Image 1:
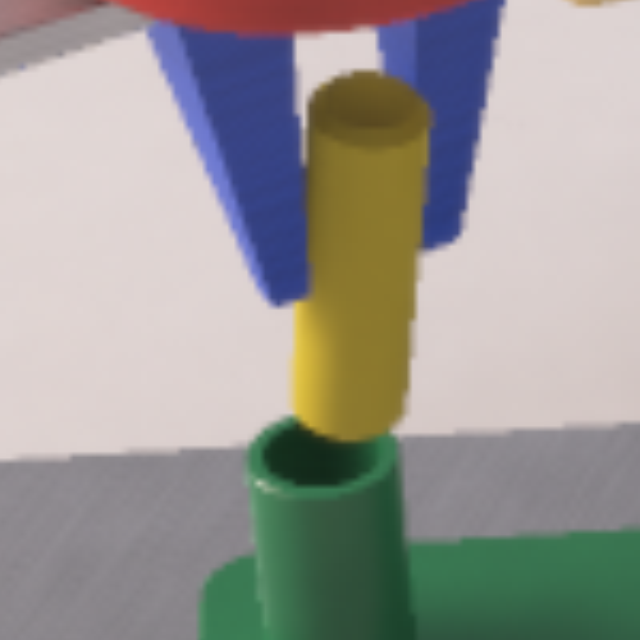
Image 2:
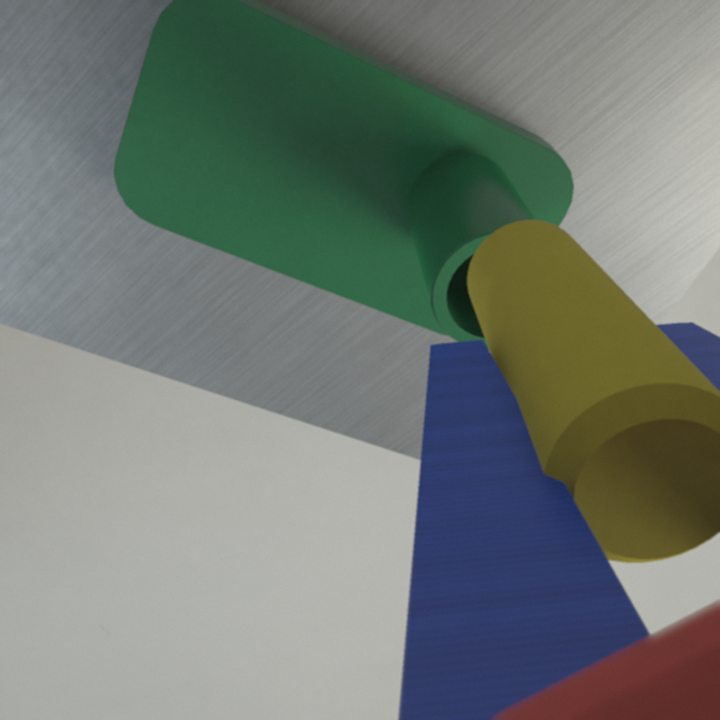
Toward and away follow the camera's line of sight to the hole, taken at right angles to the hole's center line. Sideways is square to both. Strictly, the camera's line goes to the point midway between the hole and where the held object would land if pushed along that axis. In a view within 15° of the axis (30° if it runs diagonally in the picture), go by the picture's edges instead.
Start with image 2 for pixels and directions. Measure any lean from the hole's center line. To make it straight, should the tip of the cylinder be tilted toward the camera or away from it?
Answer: The tip should be tilted 10° toward the camera.
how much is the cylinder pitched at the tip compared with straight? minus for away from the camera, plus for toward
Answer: -10°
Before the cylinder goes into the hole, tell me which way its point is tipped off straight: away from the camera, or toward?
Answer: Away
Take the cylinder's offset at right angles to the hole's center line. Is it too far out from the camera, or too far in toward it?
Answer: Too far in toward the camera, 9.7 mm.
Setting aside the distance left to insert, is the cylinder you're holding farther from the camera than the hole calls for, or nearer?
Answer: Nearer
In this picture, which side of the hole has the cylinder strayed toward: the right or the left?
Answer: It has strayed toward the right.
